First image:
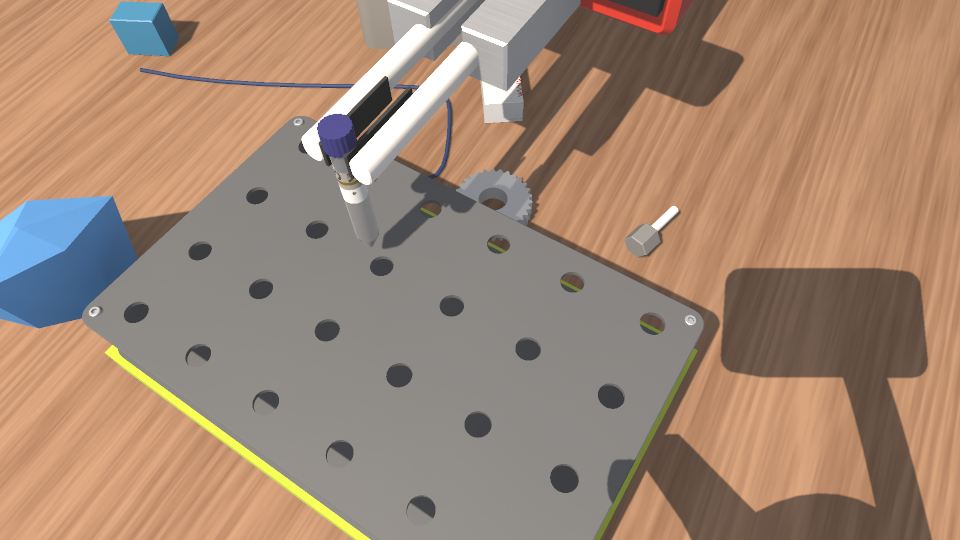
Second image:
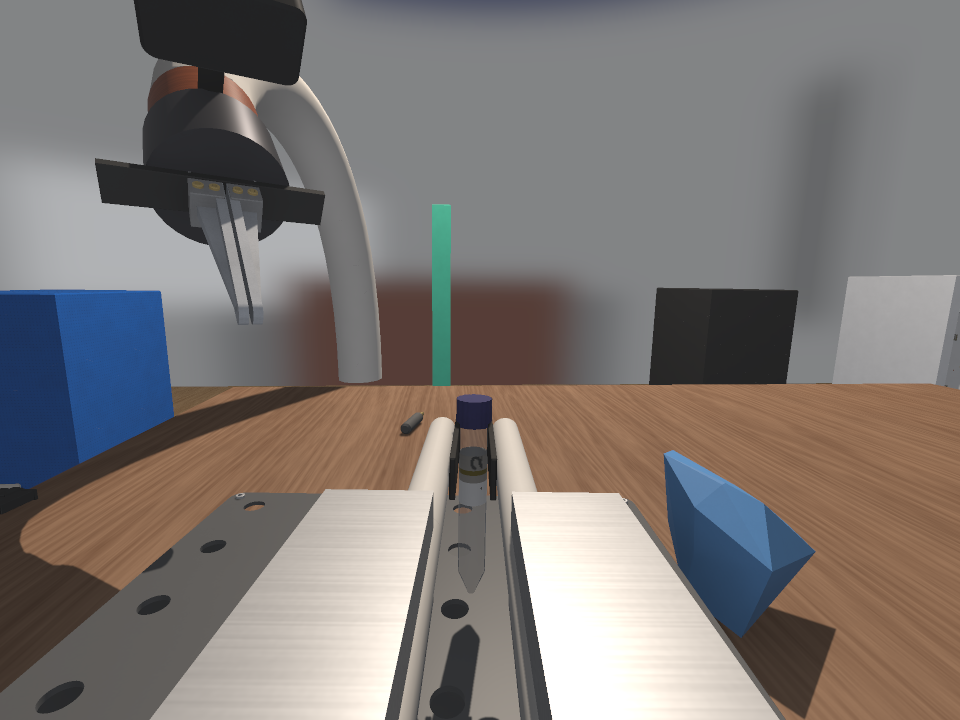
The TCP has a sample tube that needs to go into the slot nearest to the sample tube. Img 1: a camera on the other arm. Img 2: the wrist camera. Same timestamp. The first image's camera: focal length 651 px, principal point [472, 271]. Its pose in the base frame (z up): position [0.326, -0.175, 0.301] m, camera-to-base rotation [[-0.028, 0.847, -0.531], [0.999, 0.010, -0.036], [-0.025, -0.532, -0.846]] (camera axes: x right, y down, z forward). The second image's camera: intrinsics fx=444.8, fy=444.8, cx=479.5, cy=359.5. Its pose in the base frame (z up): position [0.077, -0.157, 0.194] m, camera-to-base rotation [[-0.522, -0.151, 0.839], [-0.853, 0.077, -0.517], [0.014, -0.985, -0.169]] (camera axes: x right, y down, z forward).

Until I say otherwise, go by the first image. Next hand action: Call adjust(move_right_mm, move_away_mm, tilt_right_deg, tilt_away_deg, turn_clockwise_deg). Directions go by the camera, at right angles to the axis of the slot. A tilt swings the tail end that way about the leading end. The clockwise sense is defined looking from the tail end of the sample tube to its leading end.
adjust(1.7, -5.4, 1, 0, 0)
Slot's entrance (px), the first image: [381, 266]
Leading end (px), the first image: [371, 244]
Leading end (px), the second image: [471, 591]
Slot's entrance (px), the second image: [454, 608]
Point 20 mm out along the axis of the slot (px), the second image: [455, 553]
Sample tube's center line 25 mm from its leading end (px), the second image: [472, 518]
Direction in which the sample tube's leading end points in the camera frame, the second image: [-0.02, 0.99, 0.15]
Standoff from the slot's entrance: 8 mm
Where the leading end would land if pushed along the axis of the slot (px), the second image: [470, 613]
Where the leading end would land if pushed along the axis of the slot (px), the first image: [374, 256]
